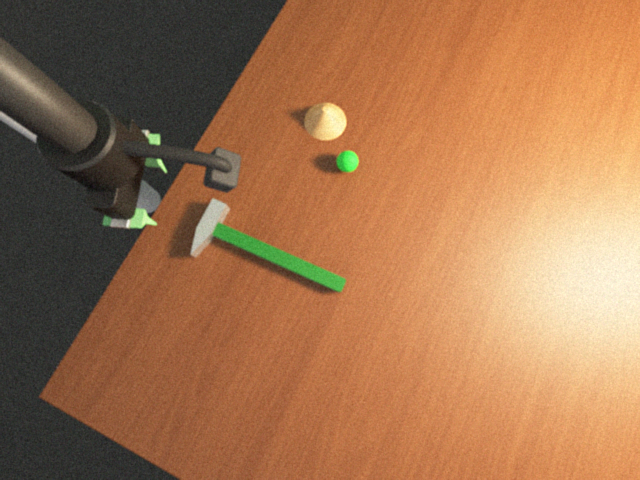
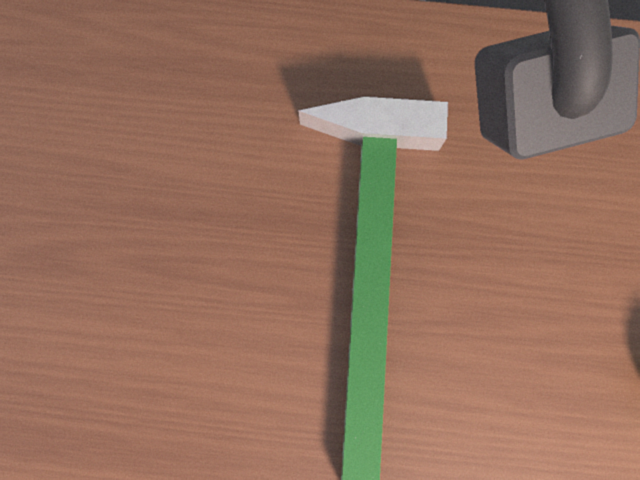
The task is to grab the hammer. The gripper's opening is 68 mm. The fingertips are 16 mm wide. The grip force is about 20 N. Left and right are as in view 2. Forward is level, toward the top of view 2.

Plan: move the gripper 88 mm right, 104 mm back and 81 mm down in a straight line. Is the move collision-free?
Yes
